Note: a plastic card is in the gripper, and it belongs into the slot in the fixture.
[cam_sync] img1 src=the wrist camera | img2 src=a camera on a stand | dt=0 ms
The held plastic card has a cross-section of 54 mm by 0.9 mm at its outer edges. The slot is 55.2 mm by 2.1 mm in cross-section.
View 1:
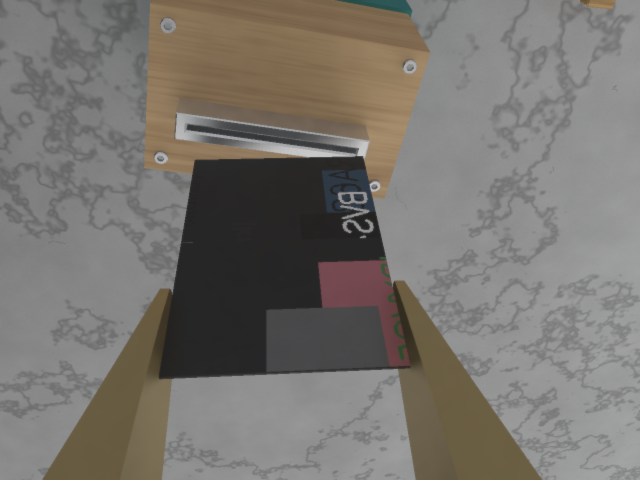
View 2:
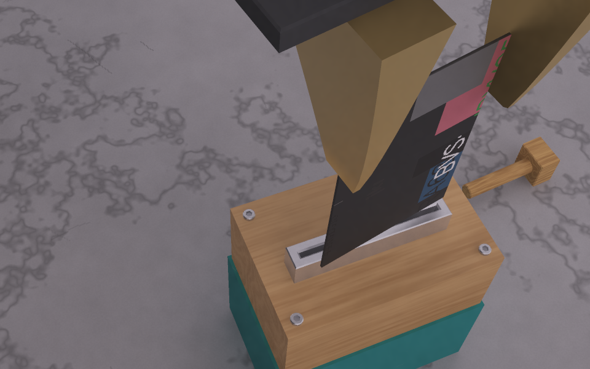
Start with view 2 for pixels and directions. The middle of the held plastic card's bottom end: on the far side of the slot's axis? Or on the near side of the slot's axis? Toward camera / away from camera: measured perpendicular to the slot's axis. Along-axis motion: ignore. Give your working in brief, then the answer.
View 2: tip at (383, 230), slot at (370, 230)
View 1: tip at (279, 158), slot at (273, 140)
Let g be the gap along the axis, d the offset away from view 2's camera, and s the offset to the right in view 2
s ≈ 4.5 mm
In view 2 it looks 0.9 mm out along the axis: 0.53 g + 0.85 d - 0.01 s = 0.9
In view 1 it looks 5.9 mm out along the axis: 0.48 g - 0.57 d + 0.67 s = 5.9
Solving: g = 4.2 mm, d = -1.5 mm
Answer: Near side
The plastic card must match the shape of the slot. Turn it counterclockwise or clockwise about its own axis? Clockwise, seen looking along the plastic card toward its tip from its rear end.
Clockwise
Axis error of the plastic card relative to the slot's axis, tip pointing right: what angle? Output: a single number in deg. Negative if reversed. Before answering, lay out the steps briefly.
Tip at (383, 230)
50 mm back along its center line: (409, 149)
If it were straight, that would be at (407, 145)
The difference has a component of 3.4 px right
At about 3.35 px/mm, that's 3.4 / 3.35 = 1.0 mm
Its rear end leans asin(1.0 / 50) = 1° that way, so its tip points left
Answer: -1
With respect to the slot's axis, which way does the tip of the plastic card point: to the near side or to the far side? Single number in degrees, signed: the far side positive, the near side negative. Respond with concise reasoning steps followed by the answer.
Tip at (383, 230)
50 mm back along its center line: (409, 149)
If it were straight, that would be at (407, 145)
The difference has a component of 3.9 px to the near side
At about 2.62 px/mm, that's 3.9 / 2.62 = 1.5 mm
Its rear end leans asin(1.5 / 50) = 2° that way, so its tip points to the far side
Answer: +2
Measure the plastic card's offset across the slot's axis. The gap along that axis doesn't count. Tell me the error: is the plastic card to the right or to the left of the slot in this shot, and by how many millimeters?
To the right, 4.5 millimeters
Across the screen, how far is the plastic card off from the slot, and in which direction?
4.5 mm to the right
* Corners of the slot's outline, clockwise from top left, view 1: (187, 125), (355, 149), (354, 154), (187, 131)
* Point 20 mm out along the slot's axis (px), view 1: (274, 172)
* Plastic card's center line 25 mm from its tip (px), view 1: (281, 204)
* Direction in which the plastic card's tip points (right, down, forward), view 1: [-0.07, -0.64, 0.77]
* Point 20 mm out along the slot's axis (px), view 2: (378, 199)
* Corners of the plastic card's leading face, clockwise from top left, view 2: (323, 264), (438, 197), (440, 199), (324, 266)
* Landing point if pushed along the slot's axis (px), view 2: (382, 236)
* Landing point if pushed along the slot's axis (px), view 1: (279, 152)
